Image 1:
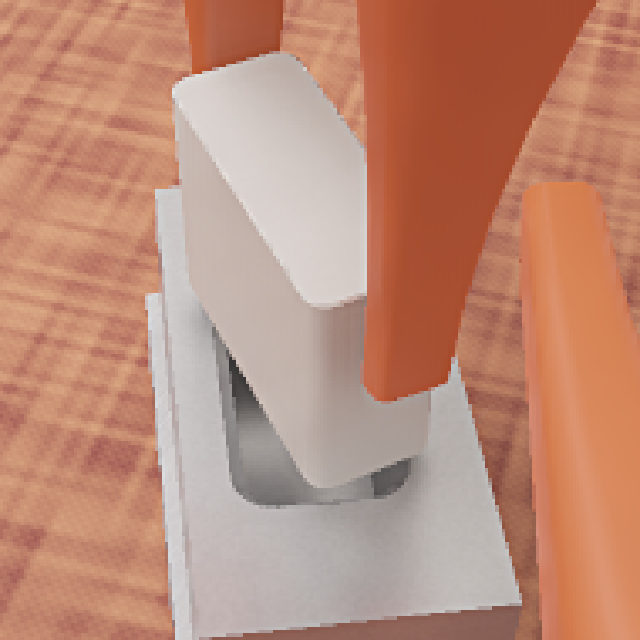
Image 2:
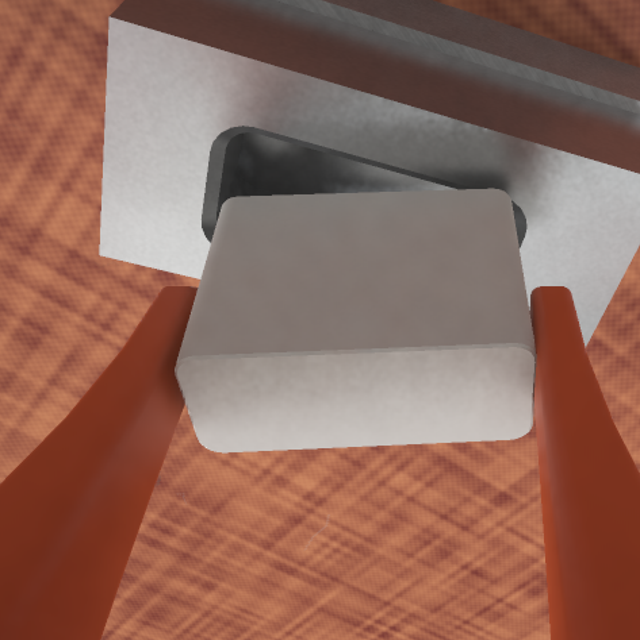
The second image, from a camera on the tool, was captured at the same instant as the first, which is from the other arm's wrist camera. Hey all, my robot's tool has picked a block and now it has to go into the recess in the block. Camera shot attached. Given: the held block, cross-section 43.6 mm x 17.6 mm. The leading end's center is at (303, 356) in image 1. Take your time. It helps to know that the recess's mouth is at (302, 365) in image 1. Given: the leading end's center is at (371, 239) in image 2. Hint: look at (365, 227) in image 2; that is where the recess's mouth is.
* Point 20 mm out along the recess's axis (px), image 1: (306, 258)
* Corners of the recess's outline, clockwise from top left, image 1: (216, 258), (348, 250), (400, 485), (248, 499)
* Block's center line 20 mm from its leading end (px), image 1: (302, 254)
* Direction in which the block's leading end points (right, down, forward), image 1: [-0.05, 0.67, 0.74]
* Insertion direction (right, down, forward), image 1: [-0.08, 0.71, 0.70]
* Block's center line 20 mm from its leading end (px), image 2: (366, 324)
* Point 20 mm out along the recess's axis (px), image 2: (353, 303)
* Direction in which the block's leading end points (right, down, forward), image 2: [-0.06, -0.69, 0.72]
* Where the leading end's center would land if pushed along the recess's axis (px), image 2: (372, 229)
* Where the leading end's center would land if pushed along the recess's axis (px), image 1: (303, 371)

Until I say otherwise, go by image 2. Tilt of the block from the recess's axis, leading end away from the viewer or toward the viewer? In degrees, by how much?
2.7 degrees toward

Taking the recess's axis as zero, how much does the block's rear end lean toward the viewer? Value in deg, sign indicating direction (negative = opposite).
-2.7

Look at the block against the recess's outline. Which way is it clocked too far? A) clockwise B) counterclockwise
B

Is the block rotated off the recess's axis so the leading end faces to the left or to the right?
Left

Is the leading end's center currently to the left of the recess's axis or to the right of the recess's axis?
Right

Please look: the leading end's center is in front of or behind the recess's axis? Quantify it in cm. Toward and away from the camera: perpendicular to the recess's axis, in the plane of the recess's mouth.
0.02 cm behind

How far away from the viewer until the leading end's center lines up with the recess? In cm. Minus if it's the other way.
-0.02

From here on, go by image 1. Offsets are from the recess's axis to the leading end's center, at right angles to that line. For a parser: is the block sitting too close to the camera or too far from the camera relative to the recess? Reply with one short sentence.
It is too close to the camera.

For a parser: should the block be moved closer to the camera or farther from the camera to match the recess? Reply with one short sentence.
It should be moved farther from the camera.
